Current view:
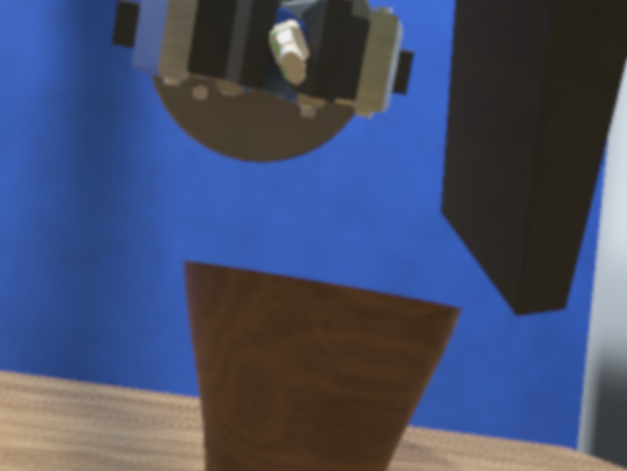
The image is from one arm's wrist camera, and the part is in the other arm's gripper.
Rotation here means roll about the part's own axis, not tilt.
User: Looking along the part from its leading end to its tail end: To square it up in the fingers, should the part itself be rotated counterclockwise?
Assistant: no

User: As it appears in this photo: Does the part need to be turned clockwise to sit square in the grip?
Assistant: yes

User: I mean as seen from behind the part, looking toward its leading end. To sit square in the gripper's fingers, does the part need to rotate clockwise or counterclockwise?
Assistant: counterclockwise
